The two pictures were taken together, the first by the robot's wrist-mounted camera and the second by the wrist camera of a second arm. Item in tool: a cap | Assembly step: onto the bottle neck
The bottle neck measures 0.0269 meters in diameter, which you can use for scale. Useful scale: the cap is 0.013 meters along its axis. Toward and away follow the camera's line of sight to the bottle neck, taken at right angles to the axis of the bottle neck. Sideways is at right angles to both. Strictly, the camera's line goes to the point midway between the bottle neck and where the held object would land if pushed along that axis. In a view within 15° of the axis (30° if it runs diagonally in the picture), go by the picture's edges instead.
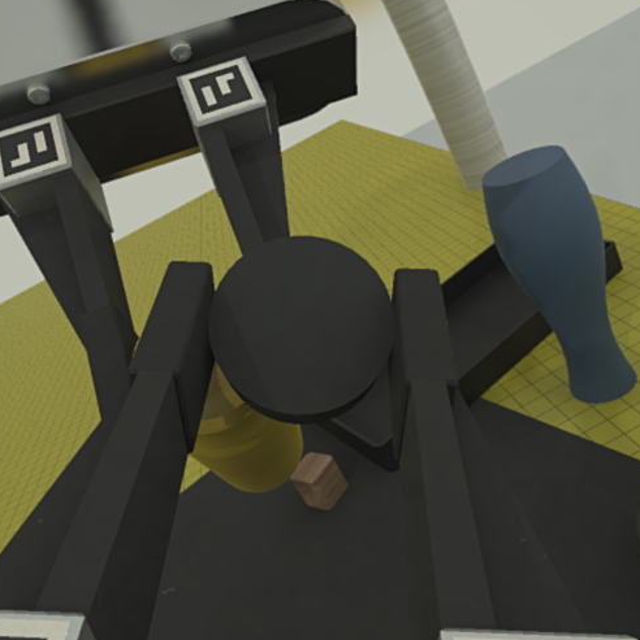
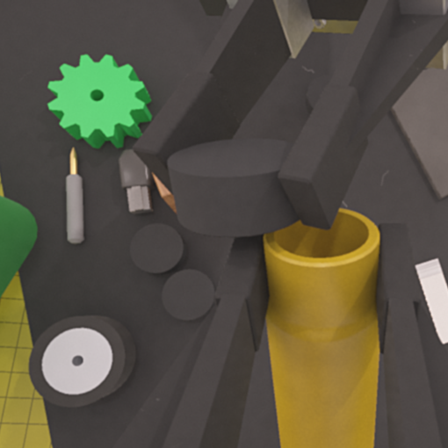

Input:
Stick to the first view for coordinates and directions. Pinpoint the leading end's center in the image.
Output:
[302, 340]
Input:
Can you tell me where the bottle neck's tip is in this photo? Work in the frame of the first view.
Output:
[203, 361]
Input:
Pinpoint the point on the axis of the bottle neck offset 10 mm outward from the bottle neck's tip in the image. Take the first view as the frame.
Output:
[192, 344]
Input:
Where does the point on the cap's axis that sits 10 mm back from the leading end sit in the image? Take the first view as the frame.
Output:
[302, 326]
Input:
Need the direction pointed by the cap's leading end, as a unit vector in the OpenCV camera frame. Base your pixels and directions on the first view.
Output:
[-0.03, 0.31, 0.95]
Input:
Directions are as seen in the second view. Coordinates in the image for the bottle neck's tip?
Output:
[321, 232]
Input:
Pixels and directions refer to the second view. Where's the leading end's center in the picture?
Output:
[245, 209]
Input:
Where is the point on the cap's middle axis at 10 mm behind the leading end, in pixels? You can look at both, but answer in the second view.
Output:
[240, 168]
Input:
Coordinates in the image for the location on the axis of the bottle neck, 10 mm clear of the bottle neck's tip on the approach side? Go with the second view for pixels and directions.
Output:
[320, 192]
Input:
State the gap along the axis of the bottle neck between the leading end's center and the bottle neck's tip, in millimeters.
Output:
3.7 mm
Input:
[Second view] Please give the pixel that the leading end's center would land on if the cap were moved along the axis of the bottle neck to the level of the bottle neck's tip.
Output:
[247, 223]
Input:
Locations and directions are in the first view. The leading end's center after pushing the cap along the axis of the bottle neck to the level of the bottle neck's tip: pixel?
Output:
[303, 346]
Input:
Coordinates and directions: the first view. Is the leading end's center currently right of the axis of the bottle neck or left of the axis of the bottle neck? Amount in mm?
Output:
Right, 18.2 mm
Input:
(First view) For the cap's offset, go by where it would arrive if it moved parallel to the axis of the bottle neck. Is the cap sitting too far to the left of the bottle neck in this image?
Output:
No
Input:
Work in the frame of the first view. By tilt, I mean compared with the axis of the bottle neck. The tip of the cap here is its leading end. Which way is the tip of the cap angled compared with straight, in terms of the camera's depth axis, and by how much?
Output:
Away from the camera, 4°
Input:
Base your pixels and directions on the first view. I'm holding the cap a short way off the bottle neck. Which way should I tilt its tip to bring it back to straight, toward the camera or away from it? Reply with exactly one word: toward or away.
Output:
toward
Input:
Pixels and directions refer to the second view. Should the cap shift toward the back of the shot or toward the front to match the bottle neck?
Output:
Toward the front
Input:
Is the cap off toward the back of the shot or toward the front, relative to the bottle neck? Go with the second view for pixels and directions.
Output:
Toward the back
